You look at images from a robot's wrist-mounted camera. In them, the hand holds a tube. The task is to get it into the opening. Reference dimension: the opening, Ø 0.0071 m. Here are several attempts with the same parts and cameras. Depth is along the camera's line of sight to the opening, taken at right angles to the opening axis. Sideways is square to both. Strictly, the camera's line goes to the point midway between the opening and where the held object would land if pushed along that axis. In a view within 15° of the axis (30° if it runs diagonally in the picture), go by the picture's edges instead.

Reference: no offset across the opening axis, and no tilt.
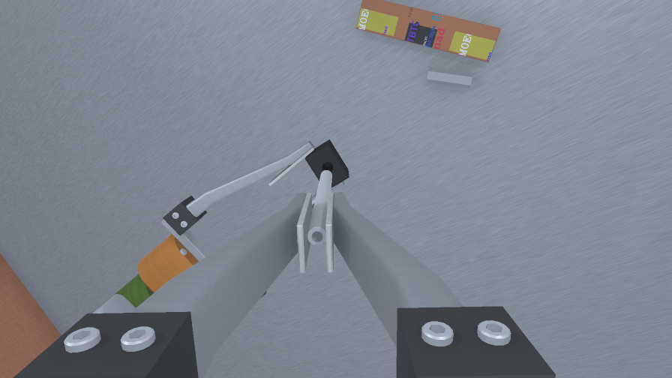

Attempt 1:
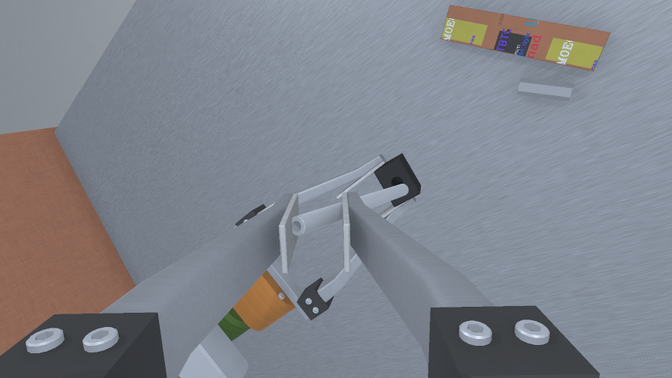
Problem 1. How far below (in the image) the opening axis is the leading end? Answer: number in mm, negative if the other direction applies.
+0.2
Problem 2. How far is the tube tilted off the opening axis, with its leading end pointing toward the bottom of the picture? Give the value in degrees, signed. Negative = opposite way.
+3
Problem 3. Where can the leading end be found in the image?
[402, 189]
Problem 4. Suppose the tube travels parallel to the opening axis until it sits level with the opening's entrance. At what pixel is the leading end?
[404, 183]
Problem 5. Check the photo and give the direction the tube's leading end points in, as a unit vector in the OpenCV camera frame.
[0.50, -0.12, 0.86]

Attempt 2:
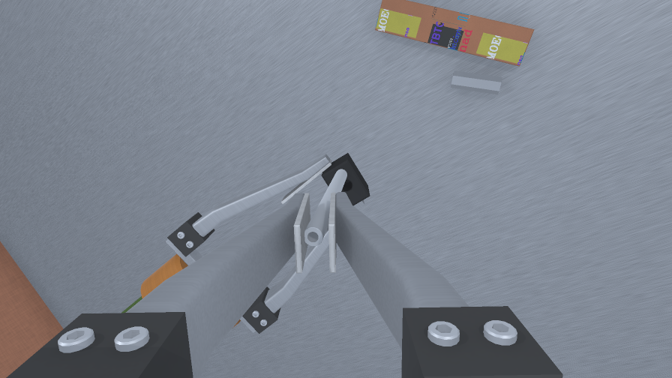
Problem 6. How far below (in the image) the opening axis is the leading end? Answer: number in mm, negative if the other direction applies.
-6.6
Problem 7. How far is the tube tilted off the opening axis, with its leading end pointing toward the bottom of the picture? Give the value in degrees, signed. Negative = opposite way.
0
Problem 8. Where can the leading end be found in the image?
[341, 174]
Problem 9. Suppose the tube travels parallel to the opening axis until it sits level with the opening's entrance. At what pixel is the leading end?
[341, 174]
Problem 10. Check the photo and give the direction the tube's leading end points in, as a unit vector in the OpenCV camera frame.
[0.11, -0.24, 0.97]

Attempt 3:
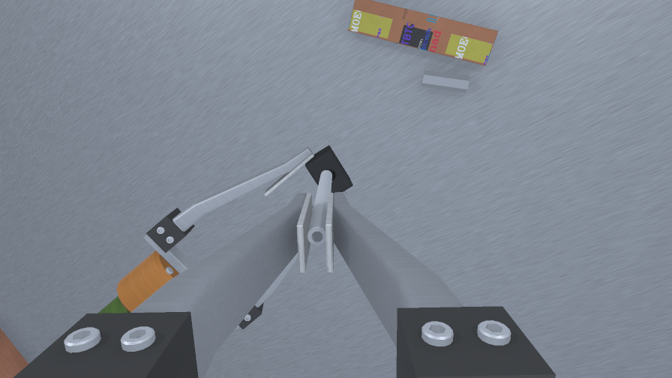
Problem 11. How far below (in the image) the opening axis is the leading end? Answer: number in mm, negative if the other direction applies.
-0.8
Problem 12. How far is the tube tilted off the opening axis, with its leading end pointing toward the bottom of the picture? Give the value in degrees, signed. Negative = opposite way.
-1
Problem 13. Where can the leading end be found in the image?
[326, 175]
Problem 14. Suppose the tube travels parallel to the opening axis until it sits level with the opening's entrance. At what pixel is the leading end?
[326, 174]
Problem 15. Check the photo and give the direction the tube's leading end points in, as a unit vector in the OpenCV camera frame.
[0.00, -0.23, 0.97]

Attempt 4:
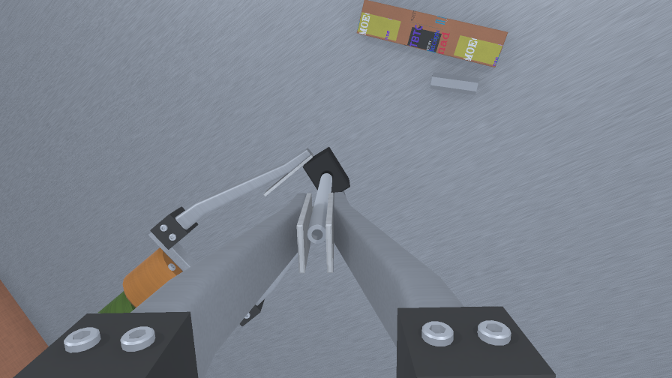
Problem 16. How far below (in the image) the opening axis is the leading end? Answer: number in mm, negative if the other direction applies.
+0.1
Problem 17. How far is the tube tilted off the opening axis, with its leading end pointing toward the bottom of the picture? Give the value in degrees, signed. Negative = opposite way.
0
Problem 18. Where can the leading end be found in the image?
[326, 179]
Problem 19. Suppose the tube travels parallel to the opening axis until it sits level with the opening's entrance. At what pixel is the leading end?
[326, 176]
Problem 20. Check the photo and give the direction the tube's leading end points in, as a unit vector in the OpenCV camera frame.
[0.01, -0.20, 0.98]

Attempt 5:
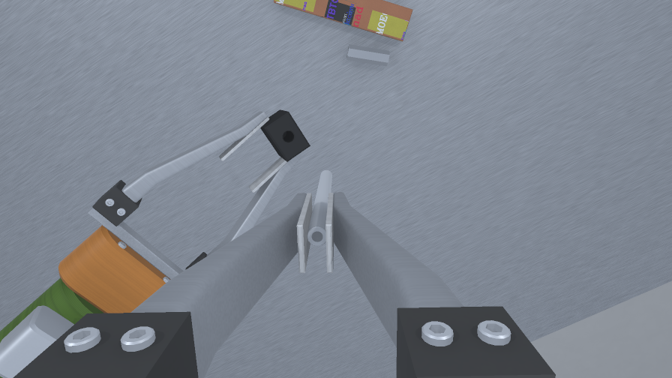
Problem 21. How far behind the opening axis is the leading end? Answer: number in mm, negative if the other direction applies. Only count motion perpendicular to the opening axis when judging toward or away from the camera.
+24.6
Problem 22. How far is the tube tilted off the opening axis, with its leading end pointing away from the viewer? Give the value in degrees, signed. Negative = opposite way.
+17
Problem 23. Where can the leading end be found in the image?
[326, 175]
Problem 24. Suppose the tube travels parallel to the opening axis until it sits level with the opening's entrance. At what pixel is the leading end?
[314, 167]
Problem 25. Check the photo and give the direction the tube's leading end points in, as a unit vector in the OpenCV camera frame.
[0.00, -0.23, 0.97]

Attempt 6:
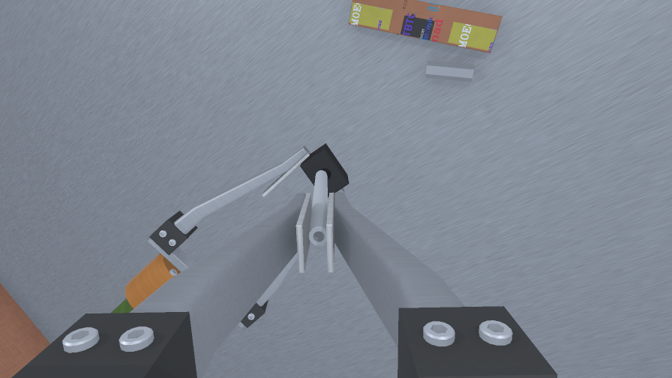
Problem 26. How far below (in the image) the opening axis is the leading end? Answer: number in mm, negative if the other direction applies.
-0.1
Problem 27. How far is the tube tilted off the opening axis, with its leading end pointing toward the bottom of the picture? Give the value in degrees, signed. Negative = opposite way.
0
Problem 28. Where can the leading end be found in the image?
[321, 176]
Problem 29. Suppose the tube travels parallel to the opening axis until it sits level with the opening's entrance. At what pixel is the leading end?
[321, 174]
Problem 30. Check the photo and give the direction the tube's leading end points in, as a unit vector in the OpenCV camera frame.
[-0.03, -0.23, 0.97]

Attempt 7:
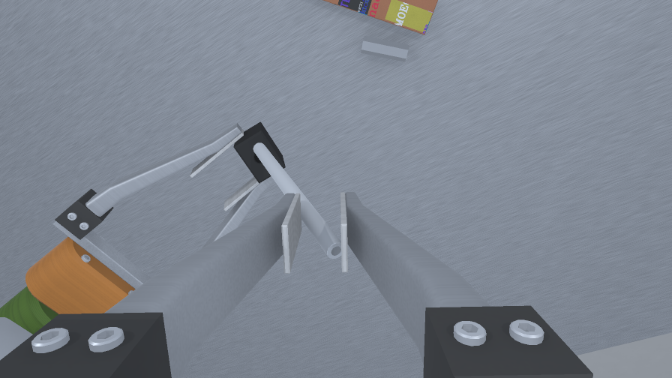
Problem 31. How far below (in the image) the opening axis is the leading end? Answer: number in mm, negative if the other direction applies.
-6.3
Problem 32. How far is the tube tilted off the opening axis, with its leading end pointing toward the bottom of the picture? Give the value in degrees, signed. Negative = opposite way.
-8
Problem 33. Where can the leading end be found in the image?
[259, 148]
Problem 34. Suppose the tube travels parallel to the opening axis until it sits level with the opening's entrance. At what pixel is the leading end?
[259, 146]
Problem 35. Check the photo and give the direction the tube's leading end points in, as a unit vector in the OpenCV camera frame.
[-0.42, -0.43, 0.80]
